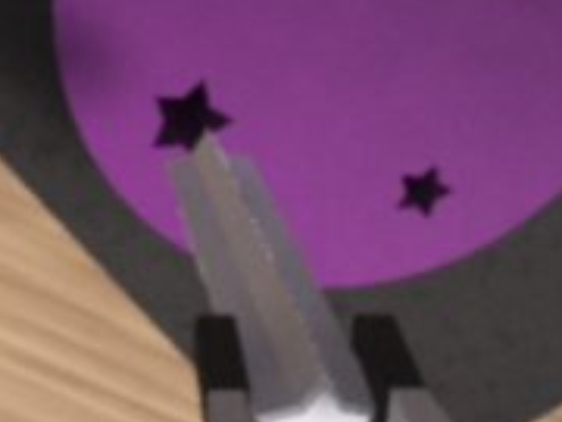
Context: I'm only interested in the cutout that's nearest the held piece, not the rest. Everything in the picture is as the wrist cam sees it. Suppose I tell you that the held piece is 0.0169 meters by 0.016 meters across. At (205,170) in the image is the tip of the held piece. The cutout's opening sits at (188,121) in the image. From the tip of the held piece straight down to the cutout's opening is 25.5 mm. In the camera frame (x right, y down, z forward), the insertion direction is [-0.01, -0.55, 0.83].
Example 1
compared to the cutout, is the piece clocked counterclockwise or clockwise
counterclockwise
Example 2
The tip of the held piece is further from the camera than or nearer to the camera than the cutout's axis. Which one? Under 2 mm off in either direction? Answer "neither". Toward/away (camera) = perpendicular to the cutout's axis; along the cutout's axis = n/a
neither
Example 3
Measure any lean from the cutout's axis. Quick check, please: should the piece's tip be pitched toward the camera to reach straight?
No
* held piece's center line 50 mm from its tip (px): (259,296)
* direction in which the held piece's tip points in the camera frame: [-0.08, -0.57, 0.82]
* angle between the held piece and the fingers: 6°
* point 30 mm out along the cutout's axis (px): (203,176)
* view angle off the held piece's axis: 25°
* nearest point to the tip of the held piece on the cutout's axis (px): (201,167)
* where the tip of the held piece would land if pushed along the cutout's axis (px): (192,124)
